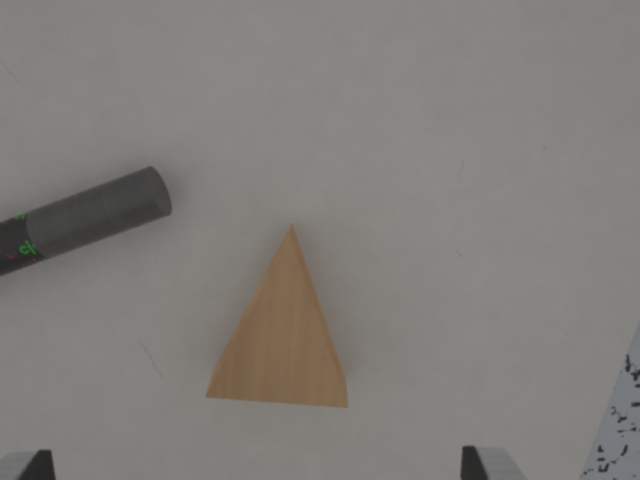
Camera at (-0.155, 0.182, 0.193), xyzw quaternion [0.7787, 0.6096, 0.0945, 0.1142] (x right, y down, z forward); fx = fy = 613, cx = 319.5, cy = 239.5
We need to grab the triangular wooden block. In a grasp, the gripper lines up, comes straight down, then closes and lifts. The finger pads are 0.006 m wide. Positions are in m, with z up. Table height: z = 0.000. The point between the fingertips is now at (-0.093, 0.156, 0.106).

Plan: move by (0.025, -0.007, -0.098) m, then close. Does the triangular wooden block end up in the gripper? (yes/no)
yes

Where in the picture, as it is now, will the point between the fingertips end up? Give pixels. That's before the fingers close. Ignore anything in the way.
(285, 339)

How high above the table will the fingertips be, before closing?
0.008 m

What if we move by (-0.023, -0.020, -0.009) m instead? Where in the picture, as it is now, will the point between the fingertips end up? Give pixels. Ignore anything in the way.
(118, 342)

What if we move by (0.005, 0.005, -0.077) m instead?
(301, 301)

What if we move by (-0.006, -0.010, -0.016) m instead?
(206, 392)
